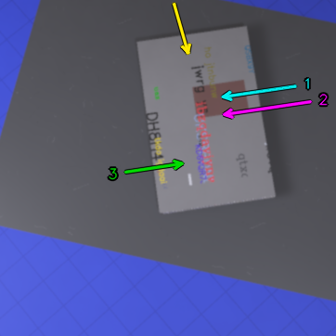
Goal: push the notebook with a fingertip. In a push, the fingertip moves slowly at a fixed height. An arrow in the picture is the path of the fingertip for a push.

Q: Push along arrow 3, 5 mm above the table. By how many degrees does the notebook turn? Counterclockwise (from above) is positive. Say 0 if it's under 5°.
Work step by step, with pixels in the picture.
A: The push goes from (125, 172) to (181, 163).
In the picture, it goes mostly right.
The center of mass is at (204, 118).
The push's line passes below the center of mass.
Pushing right, below the center of mass, turns it counterclockwise.
Answer: 12
